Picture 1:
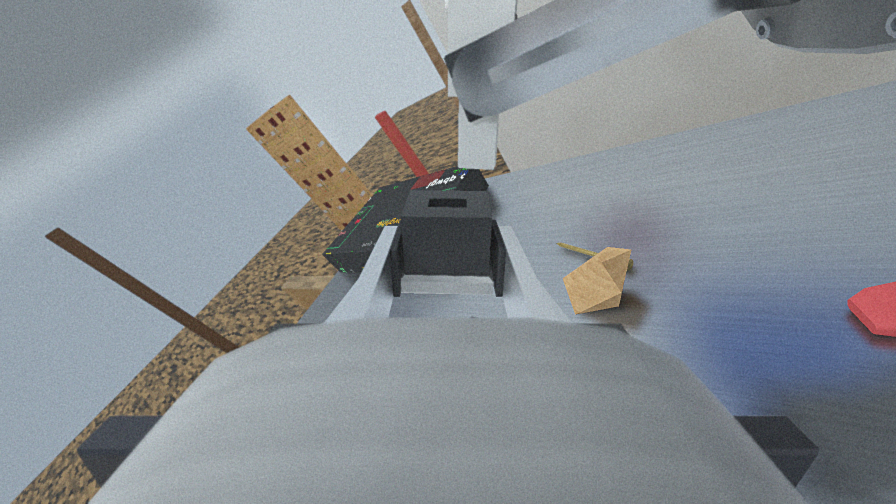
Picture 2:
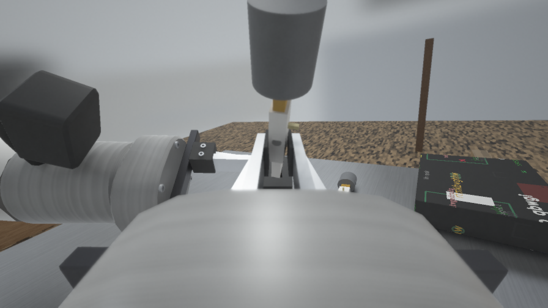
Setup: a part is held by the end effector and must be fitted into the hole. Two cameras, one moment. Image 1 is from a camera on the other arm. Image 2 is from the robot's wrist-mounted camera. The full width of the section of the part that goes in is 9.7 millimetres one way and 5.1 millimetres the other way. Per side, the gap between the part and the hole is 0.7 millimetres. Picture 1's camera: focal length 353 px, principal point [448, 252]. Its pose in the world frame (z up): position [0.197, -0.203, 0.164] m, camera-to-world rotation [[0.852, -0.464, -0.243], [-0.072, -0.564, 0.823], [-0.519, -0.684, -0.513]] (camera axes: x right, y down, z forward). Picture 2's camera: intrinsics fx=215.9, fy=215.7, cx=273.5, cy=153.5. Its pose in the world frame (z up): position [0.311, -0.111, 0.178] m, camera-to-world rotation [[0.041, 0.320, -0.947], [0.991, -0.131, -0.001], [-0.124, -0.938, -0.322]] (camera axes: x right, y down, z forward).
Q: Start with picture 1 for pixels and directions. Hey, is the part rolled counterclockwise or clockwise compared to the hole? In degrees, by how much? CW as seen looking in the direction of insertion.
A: clockwise, 10°

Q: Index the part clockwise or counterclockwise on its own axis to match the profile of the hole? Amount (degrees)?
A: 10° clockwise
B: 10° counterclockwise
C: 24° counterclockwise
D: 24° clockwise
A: B

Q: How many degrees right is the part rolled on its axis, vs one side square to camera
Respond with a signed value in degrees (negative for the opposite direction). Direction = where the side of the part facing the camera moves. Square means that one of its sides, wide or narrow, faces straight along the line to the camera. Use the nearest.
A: -7

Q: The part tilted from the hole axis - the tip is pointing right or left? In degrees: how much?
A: 0°

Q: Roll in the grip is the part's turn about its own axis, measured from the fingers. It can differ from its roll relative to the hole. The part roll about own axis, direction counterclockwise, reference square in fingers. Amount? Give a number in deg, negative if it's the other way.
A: -10

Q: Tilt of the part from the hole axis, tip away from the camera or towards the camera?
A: towards

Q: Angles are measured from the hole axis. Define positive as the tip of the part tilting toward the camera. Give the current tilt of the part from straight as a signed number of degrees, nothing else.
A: 2
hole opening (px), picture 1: [447, 202]
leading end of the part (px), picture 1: [477, 166]
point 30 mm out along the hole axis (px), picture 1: [447, 89]
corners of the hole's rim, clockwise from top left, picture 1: [429, 198], [466, 198], [466, 207], [427, 206]
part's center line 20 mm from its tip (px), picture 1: [480, 85]
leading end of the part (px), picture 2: [276, 171]
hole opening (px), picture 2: [277, 170]
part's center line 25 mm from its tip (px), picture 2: [278, 143]
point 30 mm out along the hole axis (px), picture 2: [276, 139]
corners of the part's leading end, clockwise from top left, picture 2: [274, 164], [282, 165], [279, 178], [271, 176]
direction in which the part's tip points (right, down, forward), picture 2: [-0.02, 0.64, 0.77]
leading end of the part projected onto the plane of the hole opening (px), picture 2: [277, 180]
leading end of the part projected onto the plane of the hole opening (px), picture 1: [475, 203]
